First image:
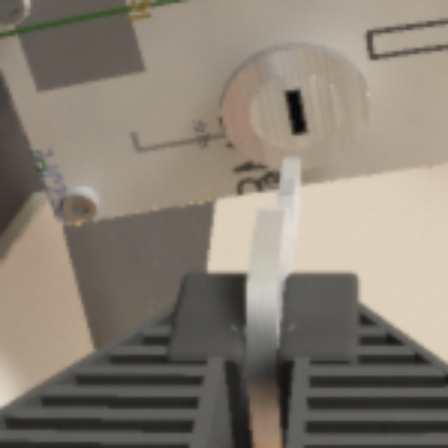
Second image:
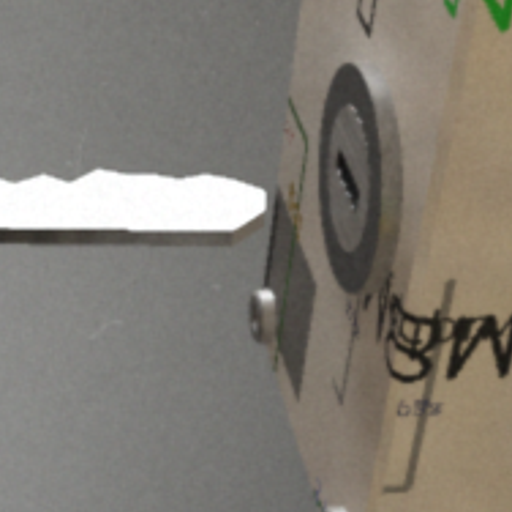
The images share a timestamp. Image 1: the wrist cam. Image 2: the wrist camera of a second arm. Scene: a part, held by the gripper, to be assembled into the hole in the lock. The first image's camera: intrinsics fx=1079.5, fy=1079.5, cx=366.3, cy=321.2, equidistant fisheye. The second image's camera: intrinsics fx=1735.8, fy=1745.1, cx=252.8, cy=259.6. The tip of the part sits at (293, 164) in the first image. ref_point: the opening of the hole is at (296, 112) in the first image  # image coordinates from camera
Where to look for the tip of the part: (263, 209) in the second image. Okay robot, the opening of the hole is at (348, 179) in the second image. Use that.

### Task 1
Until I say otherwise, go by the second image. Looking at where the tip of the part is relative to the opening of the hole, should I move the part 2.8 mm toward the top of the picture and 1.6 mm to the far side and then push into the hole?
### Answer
No. Tilt the part's back end 12 degrees to the near side, pivoting on its leading end. Turn it 7 degrees counterclockwise, as seen from its back end. Then make that move, and slide it straight in.
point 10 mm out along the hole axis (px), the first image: (300, 152)
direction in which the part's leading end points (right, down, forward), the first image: [0.00, -0.60, 0.80]
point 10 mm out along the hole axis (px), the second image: (249, 181)
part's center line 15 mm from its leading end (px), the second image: (108, 207)
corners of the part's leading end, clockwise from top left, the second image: (264, 192), (264, 209), (263, 226), (263, 209)
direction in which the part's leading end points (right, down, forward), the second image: [1.00, 0.01, 0.02]
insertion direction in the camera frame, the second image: [0.98, -0.03, 0.22]
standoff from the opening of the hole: 8.9 mm
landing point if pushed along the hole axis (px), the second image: (353, 207)
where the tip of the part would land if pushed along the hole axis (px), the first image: (290, 128)
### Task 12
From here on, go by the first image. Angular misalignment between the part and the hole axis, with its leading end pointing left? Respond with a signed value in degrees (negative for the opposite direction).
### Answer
-6
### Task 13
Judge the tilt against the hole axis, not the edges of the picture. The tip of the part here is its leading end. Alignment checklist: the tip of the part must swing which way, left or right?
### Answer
left
